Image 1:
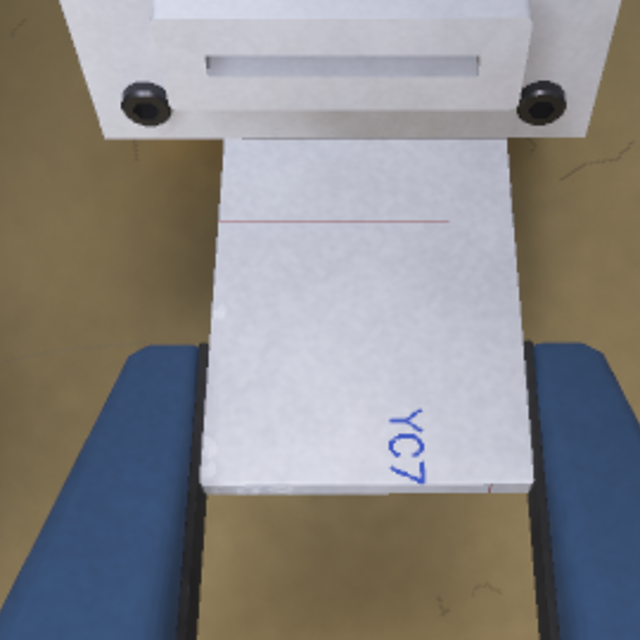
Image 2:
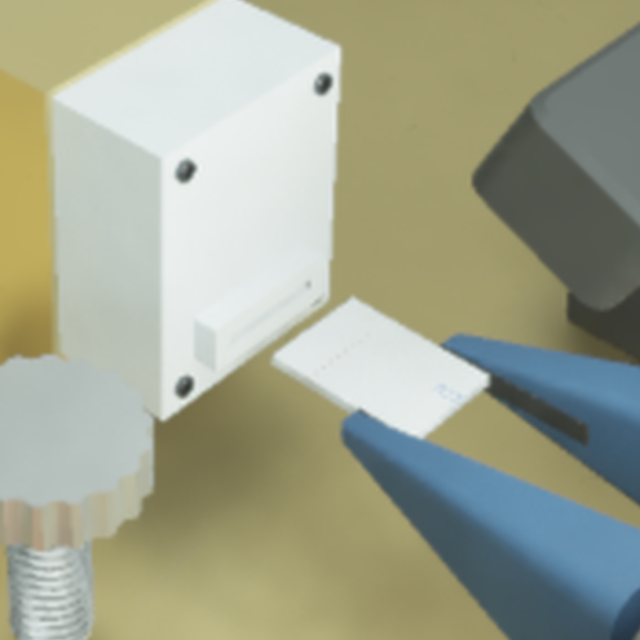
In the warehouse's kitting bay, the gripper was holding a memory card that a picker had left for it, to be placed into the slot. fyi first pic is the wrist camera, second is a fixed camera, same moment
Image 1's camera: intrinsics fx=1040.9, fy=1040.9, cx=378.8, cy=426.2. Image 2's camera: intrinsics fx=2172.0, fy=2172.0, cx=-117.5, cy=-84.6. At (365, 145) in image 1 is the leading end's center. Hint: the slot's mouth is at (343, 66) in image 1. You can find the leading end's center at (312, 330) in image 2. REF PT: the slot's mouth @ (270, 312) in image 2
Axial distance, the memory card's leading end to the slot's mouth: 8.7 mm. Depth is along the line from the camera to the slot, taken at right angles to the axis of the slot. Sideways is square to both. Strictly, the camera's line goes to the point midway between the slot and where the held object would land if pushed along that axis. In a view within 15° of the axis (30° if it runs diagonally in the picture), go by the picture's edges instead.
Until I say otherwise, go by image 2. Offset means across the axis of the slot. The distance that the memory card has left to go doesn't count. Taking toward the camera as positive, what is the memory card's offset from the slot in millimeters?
-1.7 mm

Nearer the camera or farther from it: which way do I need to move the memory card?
Nearer the camera.

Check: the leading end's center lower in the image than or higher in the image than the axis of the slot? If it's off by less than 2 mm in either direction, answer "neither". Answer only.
neither

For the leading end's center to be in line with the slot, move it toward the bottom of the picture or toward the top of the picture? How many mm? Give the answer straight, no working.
Down, 1.2 mm

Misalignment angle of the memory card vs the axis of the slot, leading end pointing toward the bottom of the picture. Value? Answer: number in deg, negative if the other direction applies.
0

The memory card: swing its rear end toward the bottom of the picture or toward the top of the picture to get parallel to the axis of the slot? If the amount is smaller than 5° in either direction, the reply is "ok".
ok

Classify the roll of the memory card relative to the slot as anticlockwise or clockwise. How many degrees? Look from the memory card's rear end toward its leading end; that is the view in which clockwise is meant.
0°

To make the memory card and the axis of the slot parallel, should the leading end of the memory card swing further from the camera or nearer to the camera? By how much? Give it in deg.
0°
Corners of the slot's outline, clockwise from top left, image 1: (204, 56), (480, 55), (478, 76), (208, 77)
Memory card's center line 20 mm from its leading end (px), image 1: (366, 346)
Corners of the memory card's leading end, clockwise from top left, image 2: (272, 355), (352, 297), (351, 305), (271, 363)
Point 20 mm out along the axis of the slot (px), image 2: (352, 360)
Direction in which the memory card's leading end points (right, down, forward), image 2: [-0.66, -0.34, 0.67]
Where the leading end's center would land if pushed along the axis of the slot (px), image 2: (277, 309)
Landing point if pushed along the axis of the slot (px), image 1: (365, 70)

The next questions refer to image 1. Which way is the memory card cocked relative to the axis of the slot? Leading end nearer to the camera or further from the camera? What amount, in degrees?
Nearer, 1°
